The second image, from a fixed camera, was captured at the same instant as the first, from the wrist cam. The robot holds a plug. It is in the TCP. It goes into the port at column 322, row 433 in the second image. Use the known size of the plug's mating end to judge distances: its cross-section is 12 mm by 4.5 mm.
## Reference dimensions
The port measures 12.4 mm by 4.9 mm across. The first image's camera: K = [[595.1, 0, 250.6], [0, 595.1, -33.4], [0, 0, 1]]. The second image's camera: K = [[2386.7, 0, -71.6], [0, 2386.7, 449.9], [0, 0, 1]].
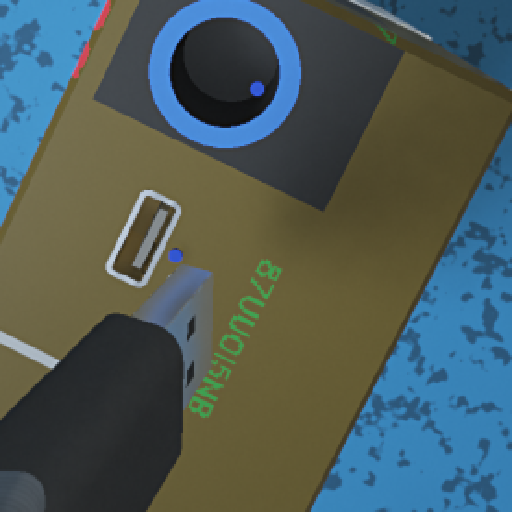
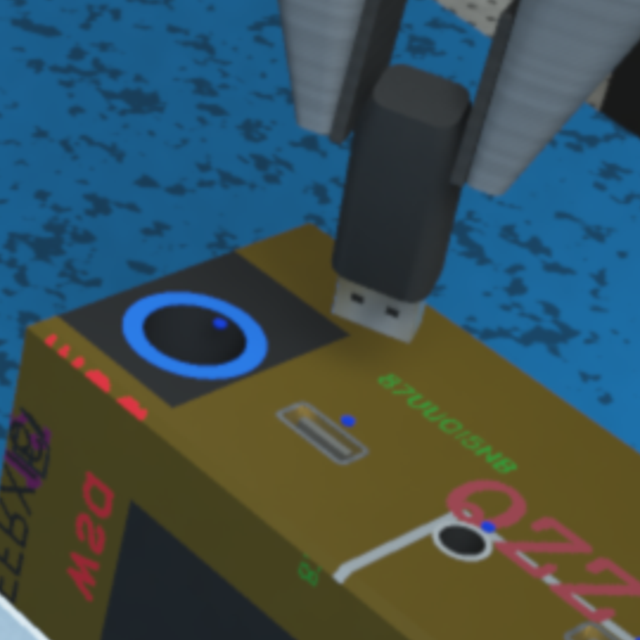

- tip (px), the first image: x=196, y=314
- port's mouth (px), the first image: x=143, y=238
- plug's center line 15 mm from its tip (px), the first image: x=124, y=406
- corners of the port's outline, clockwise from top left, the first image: x=146, y=194, x=177, y=208, x=140, y=283, x=110, y=268
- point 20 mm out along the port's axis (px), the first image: x=106, y=326
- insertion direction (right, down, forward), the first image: [0.03, -0.04, 1.00]
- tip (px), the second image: x=376, y=317
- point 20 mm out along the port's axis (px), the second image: x=353, y=320
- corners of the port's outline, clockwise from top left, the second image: x=280, y=415, x=304, y=404, x=364, y=451, x=340, y=462
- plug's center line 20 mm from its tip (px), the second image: x=394, y=230
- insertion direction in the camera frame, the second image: [-0.11, 0.78, 0.62]
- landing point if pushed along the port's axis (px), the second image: x=352, y=402
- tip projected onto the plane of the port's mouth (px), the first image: x=209, y=249

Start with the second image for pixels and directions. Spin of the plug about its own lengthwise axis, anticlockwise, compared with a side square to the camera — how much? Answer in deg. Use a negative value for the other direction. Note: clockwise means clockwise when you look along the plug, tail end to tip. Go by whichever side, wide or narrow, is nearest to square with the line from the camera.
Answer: -14

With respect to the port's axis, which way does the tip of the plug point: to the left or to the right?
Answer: right

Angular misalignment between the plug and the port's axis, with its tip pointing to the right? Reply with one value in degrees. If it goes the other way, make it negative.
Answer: 3

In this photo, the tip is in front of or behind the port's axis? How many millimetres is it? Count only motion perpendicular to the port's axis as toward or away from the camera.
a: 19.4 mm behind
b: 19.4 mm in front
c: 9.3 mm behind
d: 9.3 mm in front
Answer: c

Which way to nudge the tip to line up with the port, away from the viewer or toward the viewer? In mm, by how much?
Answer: 9.3 mm toward

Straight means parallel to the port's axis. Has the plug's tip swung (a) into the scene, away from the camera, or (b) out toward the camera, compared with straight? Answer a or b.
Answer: a

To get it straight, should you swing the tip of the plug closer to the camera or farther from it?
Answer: closer

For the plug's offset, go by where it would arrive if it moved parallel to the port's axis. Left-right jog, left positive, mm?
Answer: 3.0 mm

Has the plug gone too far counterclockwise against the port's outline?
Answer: Yes

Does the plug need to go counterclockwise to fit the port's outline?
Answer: No

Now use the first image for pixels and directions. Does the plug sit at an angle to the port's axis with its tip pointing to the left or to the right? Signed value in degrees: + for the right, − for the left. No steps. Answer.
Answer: 19

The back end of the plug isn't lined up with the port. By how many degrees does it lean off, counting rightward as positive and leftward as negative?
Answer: -19°

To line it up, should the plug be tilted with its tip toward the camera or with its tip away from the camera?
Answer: Tilt it 7° with its tip away from the camera.

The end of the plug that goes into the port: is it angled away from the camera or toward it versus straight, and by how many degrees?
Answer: Toward the camera, 7°
